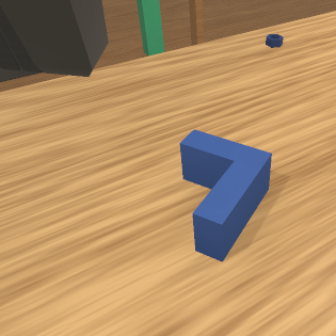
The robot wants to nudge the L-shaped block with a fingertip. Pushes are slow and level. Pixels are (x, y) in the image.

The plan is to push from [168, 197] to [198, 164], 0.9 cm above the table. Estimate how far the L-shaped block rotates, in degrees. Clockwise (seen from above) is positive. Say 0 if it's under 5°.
19
